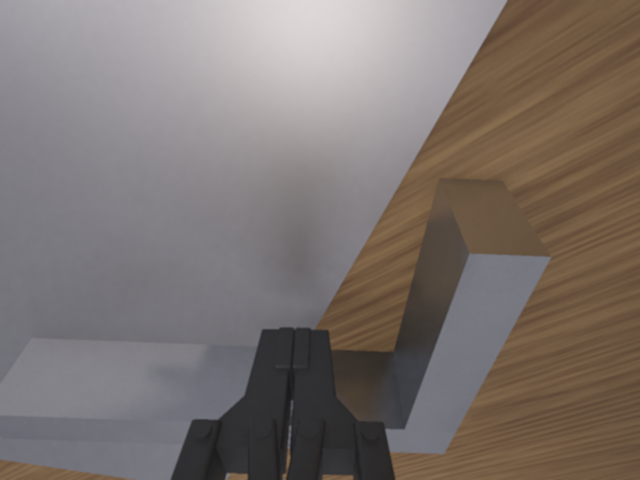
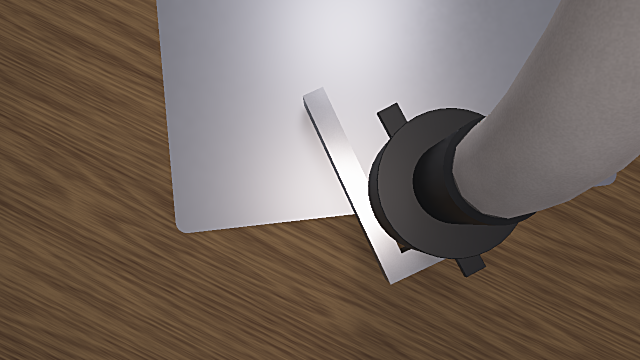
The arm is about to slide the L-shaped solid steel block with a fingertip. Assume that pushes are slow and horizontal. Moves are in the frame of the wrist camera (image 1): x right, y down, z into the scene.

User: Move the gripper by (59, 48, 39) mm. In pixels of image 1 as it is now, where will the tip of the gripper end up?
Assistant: (441, 435)

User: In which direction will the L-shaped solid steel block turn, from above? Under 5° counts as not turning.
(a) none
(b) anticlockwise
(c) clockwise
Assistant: c
